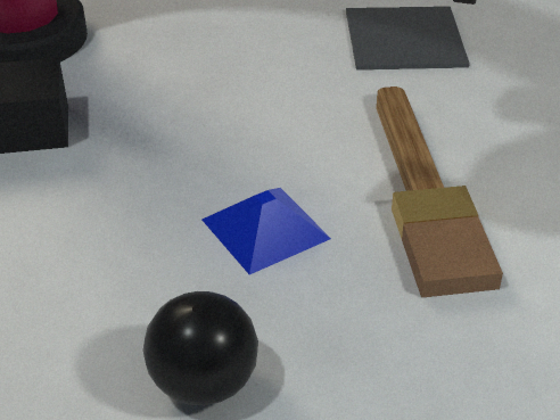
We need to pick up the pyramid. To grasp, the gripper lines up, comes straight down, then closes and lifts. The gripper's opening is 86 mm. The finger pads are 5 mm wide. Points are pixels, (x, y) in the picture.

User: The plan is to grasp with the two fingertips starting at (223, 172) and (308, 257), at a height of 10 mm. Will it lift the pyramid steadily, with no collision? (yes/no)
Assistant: no
